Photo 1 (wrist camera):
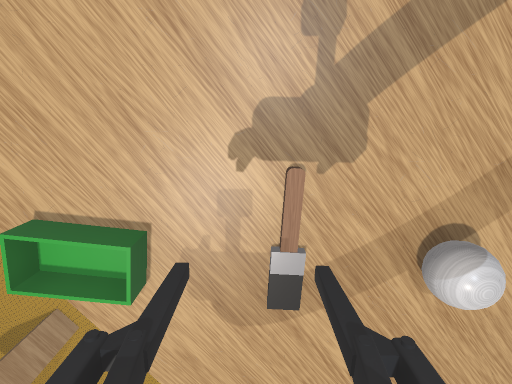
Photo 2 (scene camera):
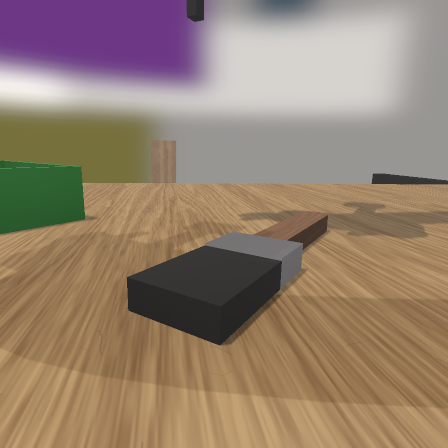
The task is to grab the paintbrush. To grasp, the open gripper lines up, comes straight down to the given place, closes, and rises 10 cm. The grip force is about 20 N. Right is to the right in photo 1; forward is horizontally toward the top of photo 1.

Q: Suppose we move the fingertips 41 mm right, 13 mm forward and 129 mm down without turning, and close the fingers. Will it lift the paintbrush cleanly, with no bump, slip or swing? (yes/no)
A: yes

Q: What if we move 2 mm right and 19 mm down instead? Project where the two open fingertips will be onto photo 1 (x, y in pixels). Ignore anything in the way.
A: [200, 254] and [312, 256]

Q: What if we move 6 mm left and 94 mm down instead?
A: [207, 214] and [285, 216]

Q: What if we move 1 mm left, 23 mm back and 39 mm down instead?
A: [203, 270] and [300, 272]

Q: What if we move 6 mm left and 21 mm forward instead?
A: [176, 235] and [306, 238]
